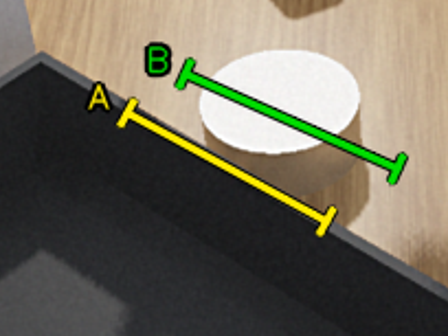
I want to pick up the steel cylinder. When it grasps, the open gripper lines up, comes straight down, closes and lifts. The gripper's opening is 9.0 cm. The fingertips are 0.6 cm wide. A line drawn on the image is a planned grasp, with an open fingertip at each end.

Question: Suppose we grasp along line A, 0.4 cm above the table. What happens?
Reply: A finger catches its edge, and pushes it aside.
